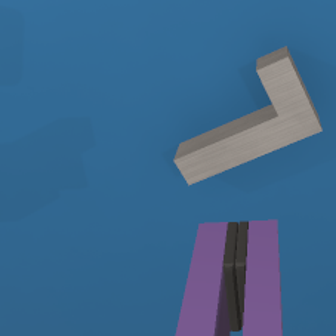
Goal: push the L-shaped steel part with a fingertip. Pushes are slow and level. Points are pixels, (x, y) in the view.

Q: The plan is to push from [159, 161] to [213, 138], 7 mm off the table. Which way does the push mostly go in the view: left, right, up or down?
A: right

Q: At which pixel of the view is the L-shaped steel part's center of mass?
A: [256, 123]

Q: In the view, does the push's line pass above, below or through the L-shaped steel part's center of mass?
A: Through it

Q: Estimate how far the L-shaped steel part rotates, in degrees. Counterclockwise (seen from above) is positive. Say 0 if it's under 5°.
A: 0
